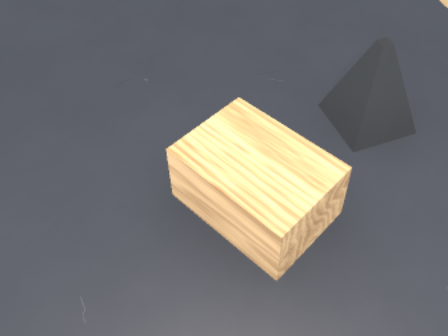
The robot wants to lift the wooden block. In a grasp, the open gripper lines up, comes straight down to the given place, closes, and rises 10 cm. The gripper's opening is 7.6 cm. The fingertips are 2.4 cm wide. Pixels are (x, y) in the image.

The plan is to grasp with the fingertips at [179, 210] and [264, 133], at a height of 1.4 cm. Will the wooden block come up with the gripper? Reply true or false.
true
